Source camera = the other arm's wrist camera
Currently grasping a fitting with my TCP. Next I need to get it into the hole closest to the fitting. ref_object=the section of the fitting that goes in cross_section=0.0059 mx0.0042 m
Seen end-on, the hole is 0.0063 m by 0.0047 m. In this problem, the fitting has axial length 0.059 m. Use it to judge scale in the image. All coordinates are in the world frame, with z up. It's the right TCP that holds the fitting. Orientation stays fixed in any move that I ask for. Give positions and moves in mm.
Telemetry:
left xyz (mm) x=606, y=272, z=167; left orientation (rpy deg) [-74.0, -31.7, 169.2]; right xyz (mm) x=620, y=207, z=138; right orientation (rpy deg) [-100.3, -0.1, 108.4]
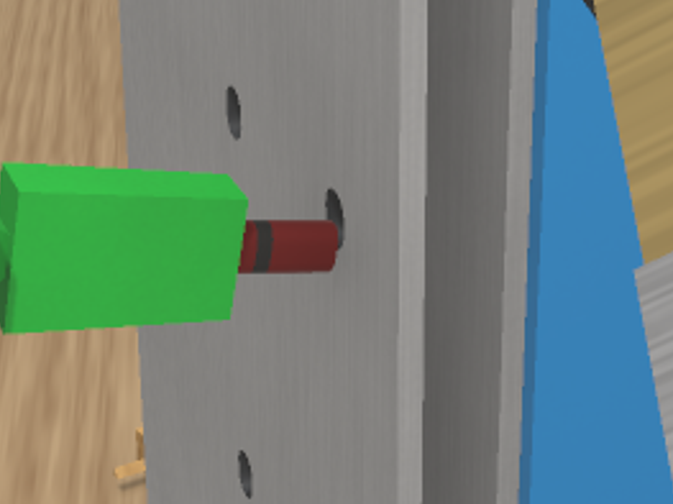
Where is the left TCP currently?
x=606, y=272, z=167
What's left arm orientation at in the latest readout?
[-74.0, -31.7, 169.2]
